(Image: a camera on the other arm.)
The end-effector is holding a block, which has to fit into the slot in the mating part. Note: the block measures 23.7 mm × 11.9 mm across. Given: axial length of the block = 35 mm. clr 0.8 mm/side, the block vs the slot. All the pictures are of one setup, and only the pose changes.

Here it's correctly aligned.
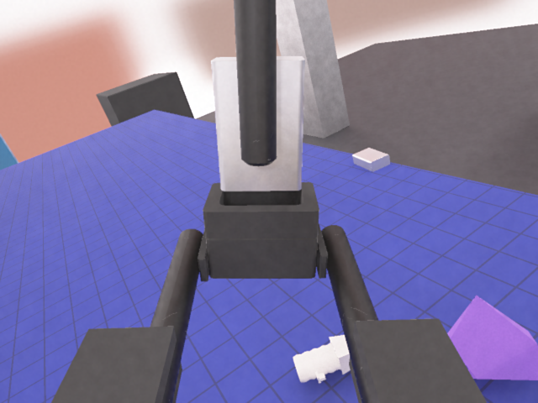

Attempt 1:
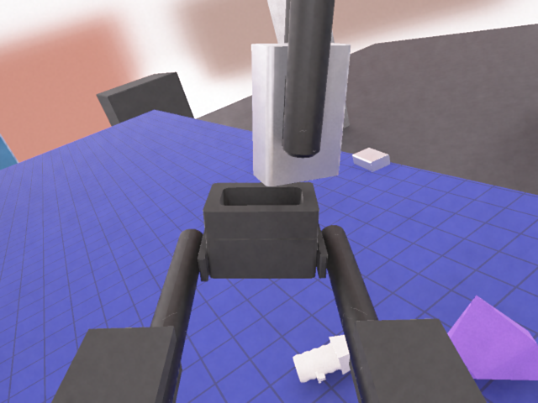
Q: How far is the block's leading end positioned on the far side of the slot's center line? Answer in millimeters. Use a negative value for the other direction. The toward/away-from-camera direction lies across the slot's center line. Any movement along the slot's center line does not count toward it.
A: -1.0

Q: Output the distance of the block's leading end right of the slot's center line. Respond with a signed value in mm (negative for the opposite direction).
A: +10.4

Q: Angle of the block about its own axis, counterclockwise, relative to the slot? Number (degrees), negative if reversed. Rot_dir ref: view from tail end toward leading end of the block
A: +25

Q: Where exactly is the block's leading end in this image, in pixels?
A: [295, 174]

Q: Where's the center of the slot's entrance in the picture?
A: [261, 195]

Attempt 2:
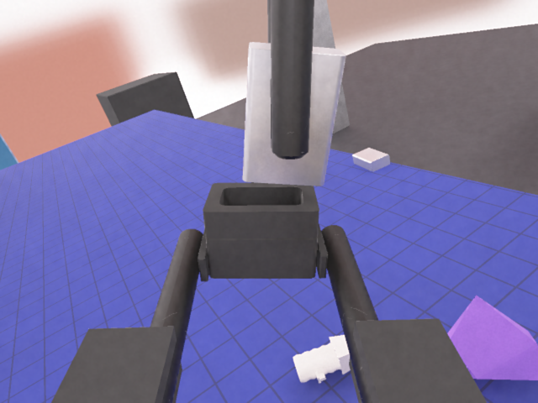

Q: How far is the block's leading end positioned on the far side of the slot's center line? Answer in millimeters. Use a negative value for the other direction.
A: -0.5

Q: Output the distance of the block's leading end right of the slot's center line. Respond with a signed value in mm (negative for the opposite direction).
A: +6.4

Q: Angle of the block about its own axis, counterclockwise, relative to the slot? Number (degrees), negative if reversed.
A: +2

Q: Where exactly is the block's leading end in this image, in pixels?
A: [282, 175]

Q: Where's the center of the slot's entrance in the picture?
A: [261, 195]

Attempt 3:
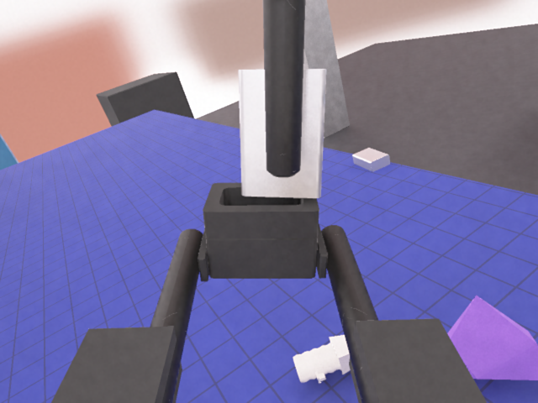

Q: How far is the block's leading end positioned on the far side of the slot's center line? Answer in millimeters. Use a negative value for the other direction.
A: +0.5

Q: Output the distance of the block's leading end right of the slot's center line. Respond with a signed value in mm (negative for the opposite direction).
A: +6.3

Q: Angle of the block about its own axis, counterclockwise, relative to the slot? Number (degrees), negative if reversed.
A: -6

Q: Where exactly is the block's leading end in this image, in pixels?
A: [282, 191]

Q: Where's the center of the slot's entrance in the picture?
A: [261, 195]

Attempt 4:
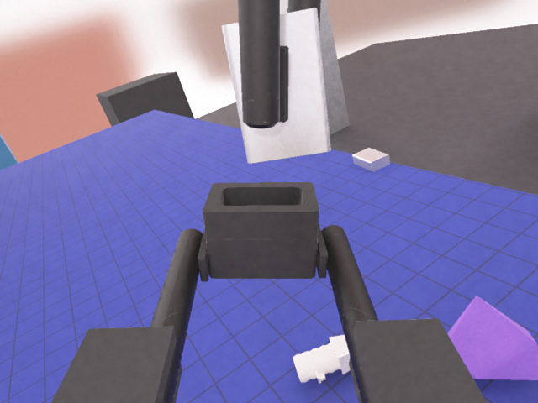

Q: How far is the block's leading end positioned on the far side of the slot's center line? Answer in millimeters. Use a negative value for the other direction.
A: -0.2

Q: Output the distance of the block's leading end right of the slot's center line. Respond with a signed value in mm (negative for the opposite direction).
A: +8.2

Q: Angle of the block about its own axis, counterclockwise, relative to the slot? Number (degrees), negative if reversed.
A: -1

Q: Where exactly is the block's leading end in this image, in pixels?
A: [288, 152]

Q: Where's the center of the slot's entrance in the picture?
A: [261, 195]

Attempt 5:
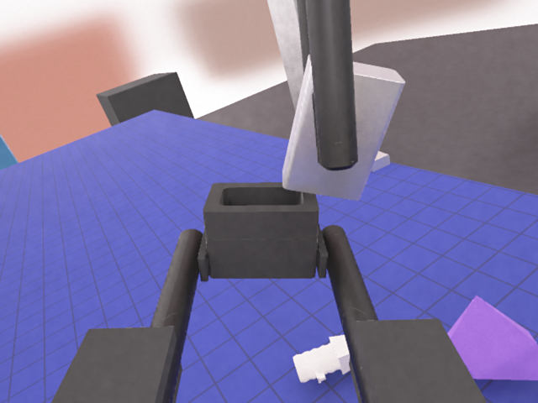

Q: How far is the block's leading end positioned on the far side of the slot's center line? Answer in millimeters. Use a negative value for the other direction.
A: +2.0

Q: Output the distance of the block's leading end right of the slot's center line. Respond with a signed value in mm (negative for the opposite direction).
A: +18.0

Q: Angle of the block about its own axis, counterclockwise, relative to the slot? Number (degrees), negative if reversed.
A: 0

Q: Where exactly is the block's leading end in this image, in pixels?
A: [320, 184]

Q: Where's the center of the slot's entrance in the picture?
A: [261, 195]

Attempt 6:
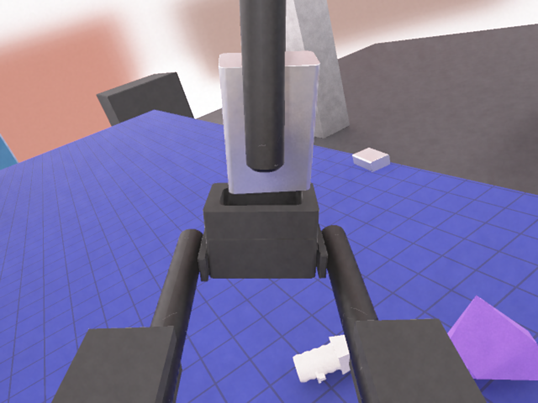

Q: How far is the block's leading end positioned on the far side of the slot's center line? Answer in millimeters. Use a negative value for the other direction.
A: -1.2

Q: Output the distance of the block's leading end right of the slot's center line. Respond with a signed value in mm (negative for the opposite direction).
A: +2.2

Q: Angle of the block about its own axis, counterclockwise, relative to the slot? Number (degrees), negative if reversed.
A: +5

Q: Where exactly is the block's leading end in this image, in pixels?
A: [268, 180]

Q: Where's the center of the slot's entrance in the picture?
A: [261, 195]
